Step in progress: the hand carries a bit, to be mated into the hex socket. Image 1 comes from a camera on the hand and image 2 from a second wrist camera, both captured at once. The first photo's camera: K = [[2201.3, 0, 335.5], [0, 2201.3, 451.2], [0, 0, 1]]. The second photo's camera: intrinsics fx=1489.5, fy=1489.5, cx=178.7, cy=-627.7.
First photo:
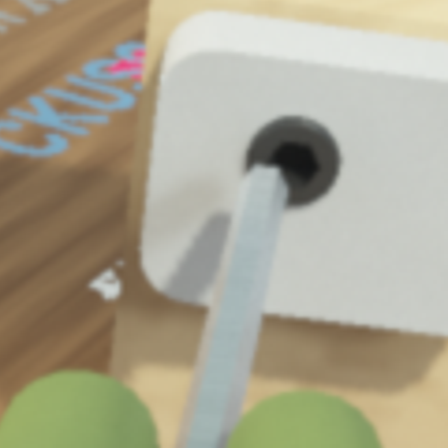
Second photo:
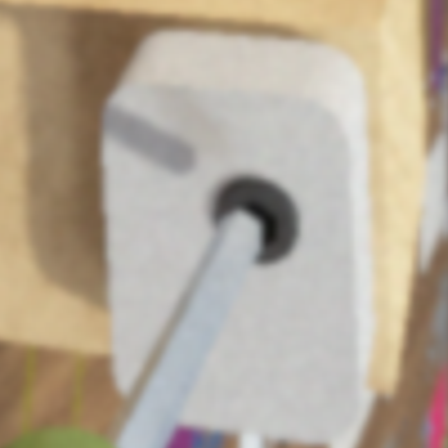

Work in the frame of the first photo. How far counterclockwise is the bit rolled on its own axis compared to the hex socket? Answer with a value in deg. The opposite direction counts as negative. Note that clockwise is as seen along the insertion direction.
+3
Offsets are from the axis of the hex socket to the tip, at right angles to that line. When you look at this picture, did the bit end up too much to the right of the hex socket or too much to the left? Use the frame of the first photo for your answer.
left
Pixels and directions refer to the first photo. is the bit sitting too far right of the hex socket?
no
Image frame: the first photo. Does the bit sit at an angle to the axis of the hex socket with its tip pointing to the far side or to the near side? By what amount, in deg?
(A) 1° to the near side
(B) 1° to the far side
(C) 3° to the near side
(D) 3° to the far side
C
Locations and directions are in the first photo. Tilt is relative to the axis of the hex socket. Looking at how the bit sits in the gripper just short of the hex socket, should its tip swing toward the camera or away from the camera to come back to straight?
Its tip should swing 3° away from the camera.
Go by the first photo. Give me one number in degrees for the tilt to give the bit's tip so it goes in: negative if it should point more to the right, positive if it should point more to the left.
+5°
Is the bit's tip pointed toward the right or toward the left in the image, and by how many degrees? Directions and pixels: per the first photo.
Toward the right, 5°
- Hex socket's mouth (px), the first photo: (293, 165)
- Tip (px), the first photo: (264, 185)
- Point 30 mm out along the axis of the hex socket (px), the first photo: (293, 310)
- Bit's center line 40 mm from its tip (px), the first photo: (210, 422)
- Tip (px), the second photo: (241, 231)
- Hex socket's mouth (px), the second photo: (255, 225)
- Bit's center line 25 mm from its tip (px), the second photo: (156, 401)
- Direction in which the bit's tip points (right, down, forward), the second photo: [0.31, 0.02, 0.95]
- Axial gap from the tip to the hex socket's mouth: 5.0 mm
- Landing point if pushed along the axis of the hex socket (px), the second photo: (252, 200)
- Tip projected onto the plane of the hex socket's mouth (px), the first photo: (265, 163)
